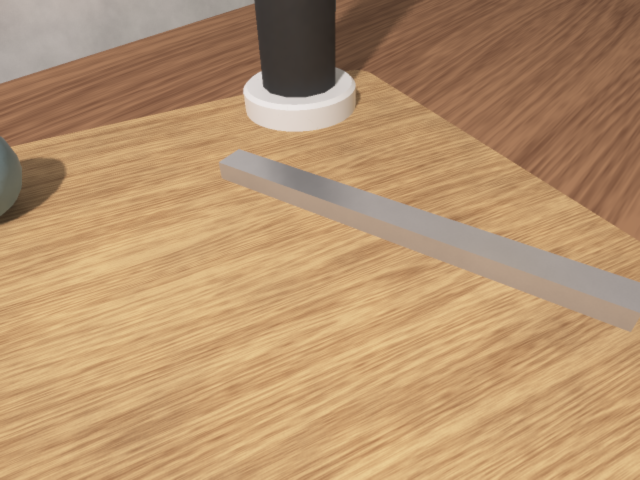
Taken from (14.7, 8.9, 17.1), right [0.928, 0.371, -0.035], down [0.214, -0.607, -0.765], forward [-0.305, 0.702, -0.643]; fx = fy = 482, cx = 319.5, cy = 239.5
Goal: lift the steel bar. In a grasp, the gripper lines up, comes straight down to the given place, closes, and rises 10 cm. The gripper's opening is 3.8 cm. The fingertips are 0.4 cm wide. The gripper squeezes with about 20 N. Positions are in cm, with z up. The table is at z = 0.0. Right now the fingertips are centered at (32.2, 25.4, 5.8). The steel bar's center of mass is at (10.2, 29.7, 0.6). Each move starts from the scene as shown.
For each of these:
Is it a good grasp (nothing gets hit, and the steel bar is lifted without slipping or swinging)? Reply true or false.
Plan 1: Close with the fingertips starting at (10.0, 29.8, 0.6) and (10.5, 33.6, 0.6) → false
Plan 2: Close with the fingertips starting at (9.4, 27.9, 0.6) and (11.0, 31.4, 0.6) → true
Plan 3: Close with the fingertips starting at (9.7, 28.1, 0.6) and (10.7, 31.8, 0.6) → true
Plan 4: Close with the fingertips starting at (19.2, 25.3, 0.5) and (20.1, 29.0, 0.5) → false
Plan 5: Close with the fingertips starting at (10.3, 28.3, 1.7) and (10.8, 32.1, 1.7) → false
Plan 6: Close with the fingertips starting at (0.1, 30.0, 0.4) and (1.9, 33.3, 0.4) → false
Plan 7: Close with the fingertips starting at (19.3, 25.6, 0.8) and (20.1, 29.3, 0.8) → false
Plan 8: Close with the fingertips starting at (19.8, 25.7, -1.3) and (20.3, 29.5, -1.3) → false
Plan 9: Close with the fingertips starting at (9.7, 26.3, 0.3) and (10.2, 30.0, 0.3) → false
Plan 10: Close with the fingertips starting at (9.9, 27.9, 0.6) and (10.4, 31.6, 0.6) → true
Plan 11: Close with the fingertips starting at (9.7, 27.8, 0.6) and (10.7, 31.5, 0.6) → true
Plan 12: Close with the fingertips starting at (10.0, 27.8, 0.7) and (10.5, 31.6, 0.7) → true
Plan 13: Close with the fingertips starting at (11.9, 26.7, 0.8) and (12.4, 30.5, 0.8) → true
